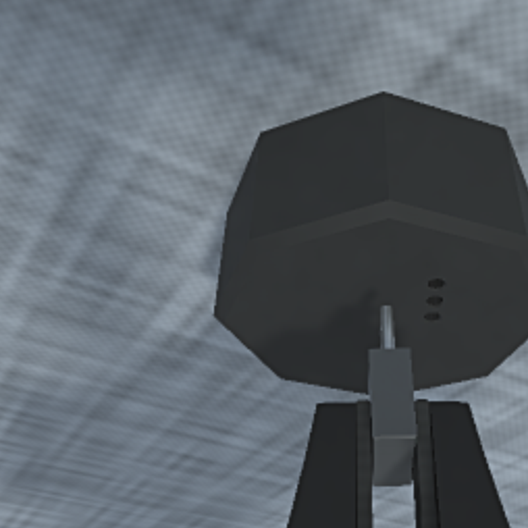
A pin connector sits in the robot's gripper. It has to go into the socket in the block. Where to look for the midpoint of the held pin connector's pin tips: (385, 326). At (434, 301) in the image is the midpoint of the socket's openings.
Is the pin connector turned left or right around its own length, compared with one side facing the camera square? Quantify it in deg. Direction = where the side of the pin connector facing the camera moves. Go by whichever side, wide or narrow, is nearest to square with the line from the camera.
3° right
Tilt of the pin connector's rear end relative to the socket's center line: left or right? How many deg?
1° right
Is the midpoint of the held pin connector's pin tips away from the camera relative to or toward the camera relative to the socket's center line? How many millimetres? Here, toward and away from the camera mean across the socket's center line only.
4 mm toward
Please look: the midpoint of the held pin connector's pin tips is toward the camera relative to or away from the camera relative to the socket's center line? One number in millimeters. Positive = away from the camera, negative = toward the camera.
-4
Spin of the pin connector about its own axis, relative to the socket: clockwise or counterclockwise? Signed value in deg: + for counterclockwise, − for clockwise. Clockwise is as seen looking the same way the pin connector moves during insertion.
0
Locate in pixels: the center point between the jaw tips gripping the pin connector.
(391, 415)
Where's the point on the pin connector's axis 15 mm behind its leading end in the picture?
(390, 410)
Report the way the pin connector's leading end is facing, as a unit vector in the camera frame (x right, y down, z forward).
[-0.02, -0.74, 0.68]
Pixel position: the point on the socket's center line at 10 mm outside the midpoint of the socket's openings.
(439, 353)
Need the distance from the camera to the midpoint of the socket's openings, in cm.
13.2 cm
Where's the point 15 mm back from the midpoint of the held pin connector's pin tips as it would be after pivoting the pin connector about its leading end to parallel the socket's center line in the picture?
(389, 412)
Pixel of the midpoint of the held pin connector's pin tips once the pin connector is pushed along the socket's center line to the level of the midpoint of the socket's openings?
(384, 293)
